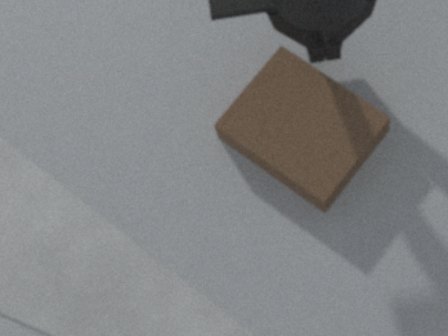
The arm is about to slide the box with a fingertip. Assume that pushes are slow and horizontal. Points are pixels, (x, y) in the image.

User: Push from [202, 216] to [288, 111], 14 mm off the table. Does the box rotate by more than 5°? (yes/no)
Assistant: yes
